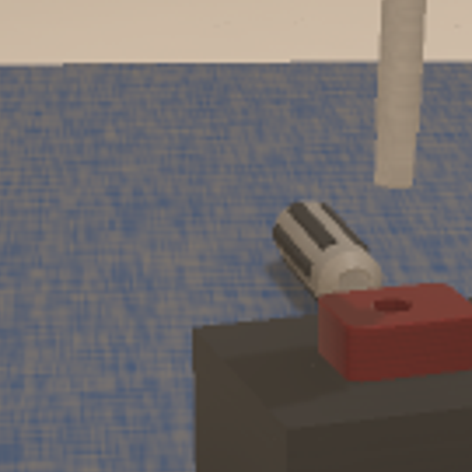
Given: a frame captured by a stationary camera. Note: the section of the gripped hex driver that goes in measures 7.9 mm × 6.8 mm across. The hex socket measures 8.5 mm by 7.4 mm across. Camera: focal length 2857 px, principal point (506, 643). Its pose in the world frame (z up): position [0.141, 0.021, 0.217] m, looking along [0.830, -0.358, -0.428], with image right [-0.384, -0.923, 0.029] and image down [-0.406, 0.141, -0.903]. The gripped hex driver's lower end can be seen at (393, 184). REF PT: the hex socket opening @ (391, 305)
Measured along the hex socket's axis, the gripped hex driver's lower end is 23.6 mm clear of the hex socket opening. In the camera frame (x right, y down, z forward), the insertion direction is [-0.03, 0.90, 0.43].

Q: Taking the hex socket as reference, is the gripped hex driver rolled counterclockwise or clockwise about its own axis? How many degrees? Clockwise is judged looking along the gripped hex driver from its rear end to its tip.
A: Can't tell exactly from this view: probably between 18° clockwise and 20° counterclockwise. I'd look again from closer, or from another side.
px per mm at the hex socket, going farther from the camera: 1.7

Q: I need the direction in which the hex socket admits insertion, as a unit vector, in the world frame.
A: [0.00, 0.00, -1.00]

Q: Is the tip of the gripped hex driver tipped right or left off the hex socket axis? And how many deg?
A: left, 3°

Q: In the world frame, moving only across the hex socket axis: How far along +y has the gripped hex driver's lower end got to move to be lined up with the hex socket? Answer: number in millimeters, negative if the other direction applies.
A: 0
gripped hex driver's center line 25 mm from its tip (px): (401, 46)

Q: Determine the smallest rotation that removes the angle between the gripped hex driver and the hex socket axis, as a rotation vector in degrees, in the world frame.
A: [-4, -2, 0]
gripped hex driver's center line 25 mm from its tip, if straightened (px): (395, 48)
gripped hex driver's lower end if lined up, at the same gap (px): (393, 182)
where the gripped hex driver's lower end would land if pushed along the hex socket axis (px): (392, 308)
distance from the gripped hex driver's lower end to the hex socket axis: 2 mm
